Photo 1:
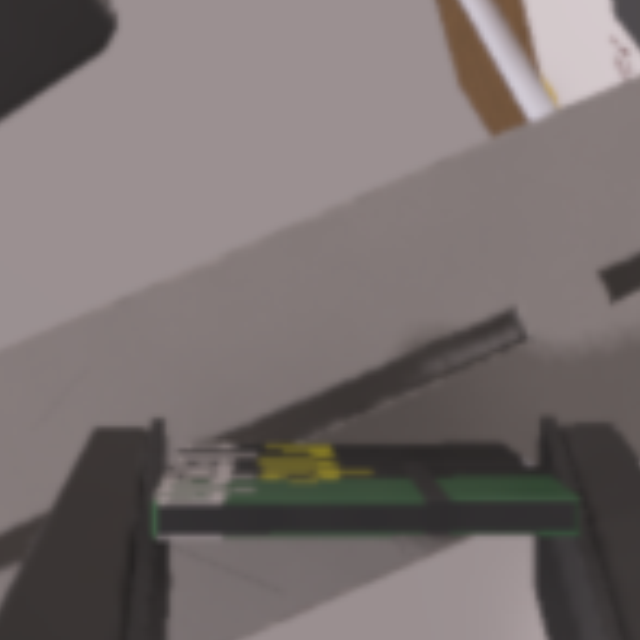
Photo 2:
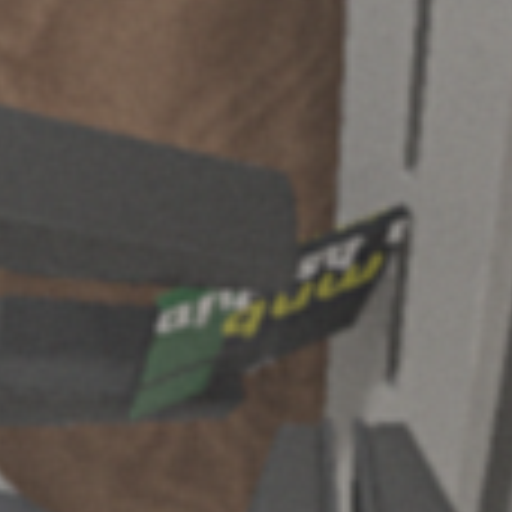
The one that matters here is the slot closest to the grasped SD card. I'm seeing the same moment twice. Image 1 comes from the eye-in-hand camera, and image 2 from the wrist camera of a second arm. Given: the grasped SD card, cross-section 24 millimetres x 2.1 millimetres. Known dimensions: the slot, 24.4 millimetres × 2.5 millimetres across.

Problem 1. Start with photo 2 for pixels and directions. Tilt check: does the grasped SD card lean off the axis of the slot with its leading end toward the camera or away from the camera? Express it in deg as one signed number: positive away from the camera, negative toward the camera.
0

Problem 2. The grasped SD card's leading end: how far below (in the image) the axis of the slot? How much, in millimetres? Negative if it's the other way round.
-6

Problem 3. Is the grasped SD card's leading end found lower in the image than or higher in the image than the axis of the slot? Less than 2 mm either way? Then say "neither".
higher

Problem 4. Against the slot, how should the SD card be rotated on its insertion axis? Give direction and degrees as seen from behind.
Anticlockwise 23°
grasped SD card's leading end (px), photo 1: (341, 458)
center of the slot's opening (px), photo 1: (375, 388)
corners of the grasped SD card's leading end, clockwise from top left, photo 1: (180, 444), (501, 442), (502, 471), (180, 473)
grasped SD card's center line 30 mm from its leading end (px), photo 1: (364, 513)
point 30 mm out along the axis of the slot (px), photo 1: (407, 422)
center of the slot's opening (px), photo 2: (396, 312)
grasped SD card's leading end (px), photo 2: (378, 267)
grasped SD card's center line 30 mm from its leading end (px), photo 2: (158, 356)
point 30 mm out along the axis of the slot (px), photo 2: (177, 404)
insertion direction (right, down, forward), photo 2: [0.84, -0.26, 0.48]
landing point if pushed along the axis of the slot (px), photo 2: (379, 267)
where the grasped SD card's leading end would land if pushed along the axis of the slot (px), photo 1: (341, 457)

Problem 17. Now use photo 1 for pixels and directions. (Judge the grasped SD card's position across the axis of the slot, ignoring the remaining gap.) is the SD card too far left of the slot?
yes
